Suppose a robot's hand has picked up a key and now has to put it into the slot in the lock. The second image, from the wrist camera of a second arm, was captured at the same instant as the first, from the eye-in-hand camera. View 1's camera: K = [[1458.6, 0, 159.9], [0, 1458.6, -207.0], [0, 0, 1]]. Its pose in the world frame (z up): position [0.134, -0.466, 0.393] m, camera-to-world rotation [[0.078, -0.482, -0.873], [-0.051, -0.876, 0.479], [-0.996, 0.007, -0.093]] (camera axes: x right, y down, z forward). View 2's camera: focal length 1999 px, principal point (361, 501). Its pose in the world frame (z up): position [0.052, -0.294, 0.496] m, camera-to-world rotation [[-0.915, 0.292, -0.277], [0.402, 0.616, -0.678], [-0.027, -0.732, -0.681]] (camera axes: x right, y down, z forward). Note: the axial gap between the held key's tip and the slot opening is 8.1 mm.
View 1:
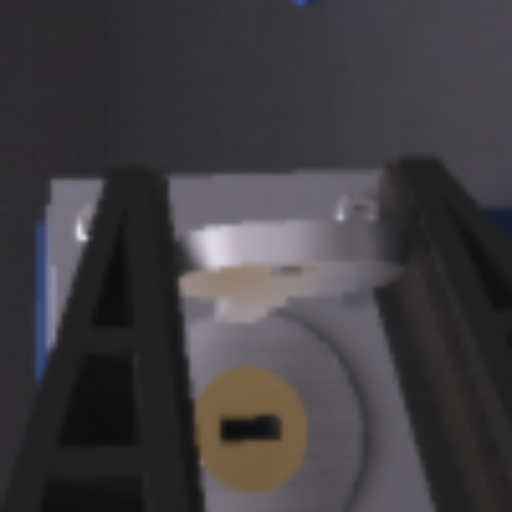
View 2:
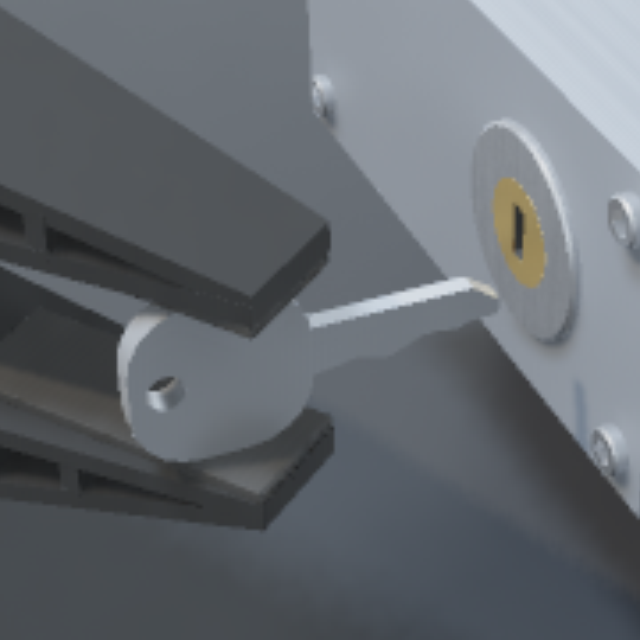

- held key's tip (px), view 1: (245, 311)
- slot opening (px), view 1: (250, 428)
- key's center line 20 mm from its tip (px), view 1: (269, 280)
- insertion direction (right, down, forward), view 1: [-0.08, 0.48, 0.87]
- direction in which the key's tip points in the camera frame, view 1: [-0.06, 0.46, 0.89]
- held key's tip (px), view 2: (494, 300)
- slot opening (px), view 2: (518, 232)
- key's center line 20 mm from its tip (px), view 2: (313, 346)
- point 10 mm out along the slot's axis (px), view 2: (434, 256)
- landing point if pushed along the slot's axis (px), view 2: (564, 279)
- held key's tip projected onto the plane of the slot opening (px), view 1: (235, 324)
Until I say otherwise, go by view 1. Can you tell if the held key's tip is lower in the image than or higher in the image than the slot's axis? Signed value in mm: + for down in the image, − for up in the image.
-10.4
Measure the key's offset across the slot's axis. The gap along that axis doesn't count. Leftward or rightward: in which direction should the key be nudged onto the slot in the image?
Rightward
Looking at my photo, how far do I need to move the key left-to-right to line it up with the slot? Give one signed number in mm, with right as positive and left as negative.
+1.3 mm
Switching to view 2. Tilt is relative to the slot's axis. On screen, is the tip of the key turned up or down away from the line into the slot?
down
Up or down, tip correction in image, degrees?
Up 2.1°
